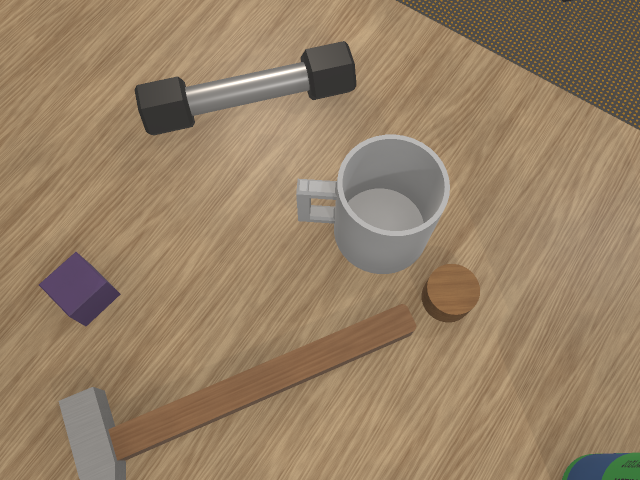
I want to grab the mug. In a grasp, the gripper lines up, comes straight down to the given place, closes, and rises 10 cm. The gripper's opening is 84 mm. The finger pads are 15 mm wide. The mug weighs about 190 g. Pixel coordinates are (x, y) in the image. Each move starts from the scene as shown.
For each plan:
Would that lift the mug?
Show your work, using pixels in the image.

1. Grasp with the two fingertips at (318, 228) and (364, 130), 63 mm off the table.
Way in: clear.
The fingers overlap it by 20 mm from their tips.
Width at the pads: 47 mm
Once gripped, the pads press on it head-on.
Weight: about 190 g
Center of mass: (377, 211), 28 mm horizontally from the middle of where it's gripped
The pads can hold that.
Answer: Yes.

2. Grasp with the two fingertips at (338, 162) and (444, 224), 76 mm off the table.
Way in: clear.
The fingers overlap it by 6 mm from their tips.
Width at the pads: 73 mm
Once gripped, the pads press on it head-on.
Weight: about 190 g
Center of mass: (377, 211), 11 mm horizontally from the middle of where it's gripped
The pads can hold that.
Answer: Yes.

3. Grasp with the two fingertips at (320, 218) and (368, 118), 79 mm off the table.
Way in: clear.
The fingers overlap it by 4 mm from their tips.
They meet a corner or a slope.
That's too steep for friction to hold.
Answer: No.

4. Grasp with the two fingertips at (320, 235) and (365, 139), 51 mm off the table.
Way in: clear.
The fingers overlap it by 32 mm from their tips.
Width at the pads: 52 mm
Once gripped, the pads press on it head-on.
Weight: about 190 g
Center of mass: (377, 211), 28 mm horizontally from the middle of where it's gripped
The pads can hold that.
Answer: Yes.

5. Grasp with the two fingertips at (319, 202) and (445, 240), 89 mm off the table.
Way in: clear.
Between the pads: nothing. They close 6 mm short of it.
Answer: No.

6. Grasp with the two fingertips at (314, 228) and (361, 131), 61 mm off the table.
Way in: clear.
The fingers overlap it by 22 mm from their tips.
Width at the pads: 41 mm
Once gripped, the pads press on it head-on.
Weight: about 190 g
Center of mass: (377, 211), 30 mm horizontally from the middle of where it's gripped
The pads can hold that.
Answer: Yes.

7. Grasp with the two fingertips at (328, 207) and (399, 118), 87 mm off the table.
Way in: clear.
Between the pads: nothing. They close 4 mm short of it.
Answer: No.

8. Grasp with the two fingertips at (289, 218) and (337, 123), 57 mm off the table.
Way in: clear.
The fingers overlap it by 14 mm from their tips.
Width at the pads: 13 mm
Once gripped, the pads press on it head-on.
Weight: about 190 g
Center of mass: (377, 211), 54 mm horizontally from the middle of where it's gripped
The pads can hold that.
Answer: Yes.
